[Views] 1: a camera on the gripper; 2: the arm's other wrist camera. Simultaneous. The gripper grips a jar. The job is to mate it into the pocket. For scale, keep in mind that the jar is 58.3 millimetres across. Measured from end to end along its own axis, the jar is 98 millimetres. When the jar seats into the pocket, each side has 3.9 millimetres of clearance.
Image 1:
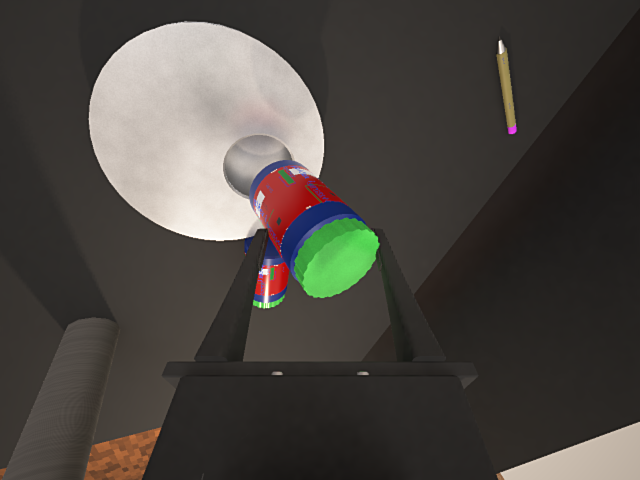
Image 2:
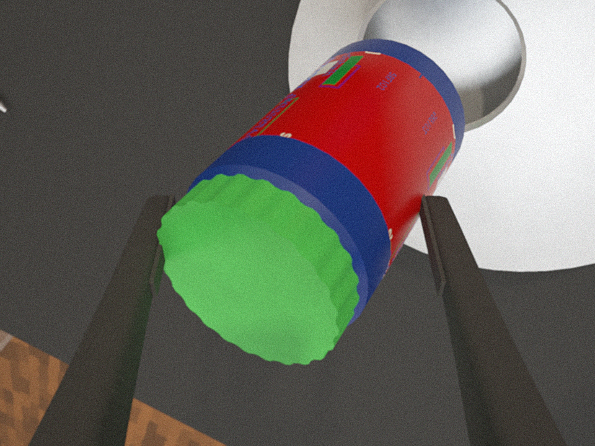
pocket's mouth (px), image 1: [261, 170]
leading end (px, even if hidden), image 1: [281, 191]
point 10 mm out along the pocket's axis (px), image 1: [262, 174]
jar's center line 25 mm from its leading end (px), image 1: [293, 206]
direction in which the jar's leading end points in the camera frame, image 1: [-0.48, -0.59, 0.64]
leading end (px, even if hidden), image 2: [387, 114]
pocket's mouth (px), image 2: [436, 63]
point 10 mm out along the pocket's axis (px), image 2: [432, 74]
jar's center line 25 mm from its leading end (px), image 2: [359, 148]
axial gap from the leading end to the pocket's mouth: 46 mm
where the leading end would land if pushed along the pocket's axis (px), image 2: [412, 58]
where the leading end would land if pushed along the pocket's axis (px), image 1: [271, 168]
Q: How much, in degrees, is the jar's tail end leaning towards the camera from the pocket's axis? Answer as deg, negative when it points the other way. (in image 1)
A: -2
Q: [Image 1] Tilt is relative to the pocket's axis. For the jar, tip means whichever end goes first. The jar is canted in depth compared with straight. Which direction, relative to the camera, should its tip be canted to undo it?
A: Away from the camera
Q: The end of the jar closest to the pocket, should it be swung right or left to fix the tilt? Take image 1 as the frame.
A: It should be swung right.
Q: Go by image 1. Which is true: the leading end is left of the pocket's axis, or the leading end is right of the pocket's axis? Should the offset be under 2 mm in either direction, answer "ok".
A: right
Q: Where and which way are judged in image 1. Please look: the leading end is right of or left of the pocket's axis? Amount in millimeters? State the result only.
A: 10 mm right
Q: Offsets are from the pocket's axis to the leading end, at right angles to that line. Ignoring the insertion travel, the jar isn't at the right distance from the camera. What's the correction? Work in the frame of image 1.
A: Bring it closer to the camera.
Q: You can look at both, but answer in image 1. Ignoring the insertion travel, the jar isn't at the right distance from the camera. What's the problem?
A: It's too far from the camera.
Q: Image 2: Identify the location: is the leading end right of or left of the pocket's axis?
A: left
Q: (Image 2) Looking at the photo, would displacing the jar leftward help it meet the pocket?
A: No
